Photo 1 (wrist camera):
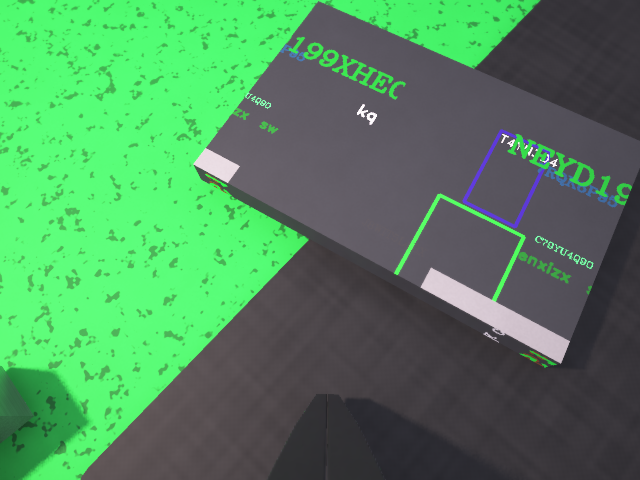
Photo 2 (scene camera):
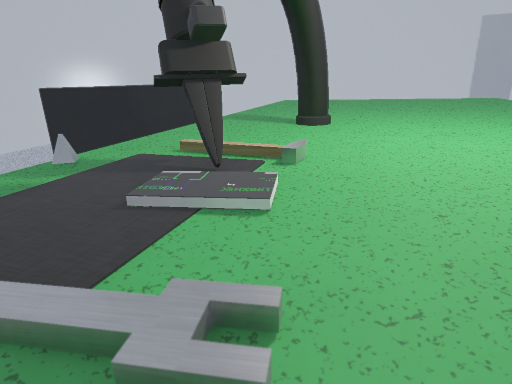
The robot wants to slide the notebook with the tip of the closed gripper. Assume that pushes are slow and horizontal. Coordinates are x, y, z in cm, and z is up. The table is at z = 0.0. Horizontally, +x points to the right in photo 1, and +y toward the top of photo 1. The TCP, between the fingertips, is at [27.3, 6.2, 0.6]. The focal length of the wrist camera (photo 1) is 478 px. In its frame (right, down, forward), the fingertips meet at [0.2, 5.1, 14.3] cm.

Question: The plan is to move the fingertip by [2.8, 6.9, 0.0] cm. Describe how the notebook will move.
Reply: It slides along with almost no turn.

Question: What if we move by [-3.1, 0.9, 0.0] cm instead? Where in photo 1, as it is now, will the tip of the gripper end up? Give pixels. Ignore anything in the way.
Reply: [226, 380]

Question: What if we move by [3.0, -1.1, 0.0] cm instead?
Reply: [429, 450]
